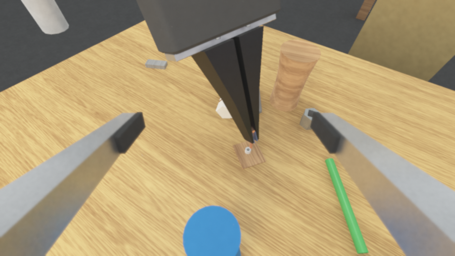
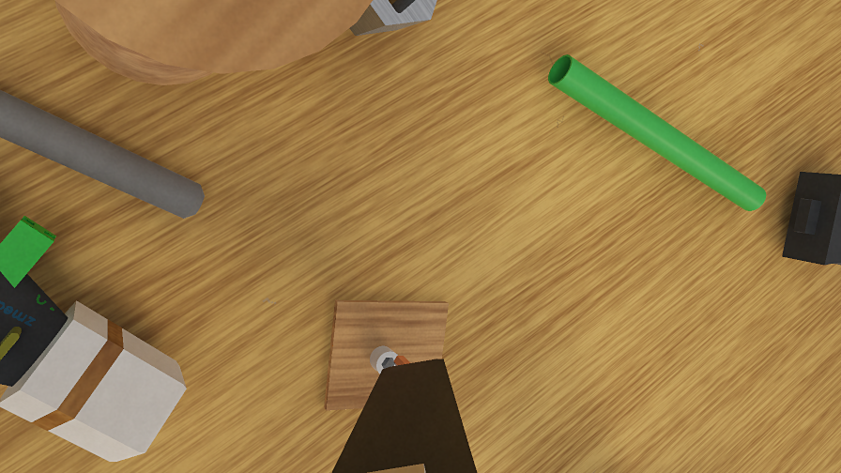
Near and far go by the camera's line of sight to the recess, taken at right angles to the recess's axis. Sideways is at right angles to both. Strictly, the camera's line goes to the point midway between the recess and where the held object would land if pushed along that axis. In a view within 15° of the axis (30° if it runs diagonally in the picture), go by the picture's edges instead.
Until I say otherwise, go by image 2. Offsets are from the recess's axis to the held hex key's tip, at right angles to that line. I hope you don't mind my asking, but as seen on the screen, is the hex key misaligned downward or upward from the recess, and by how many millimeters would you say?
Upward, 3 mm

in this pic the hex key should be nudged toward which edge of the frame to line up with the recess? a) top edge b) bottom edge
b
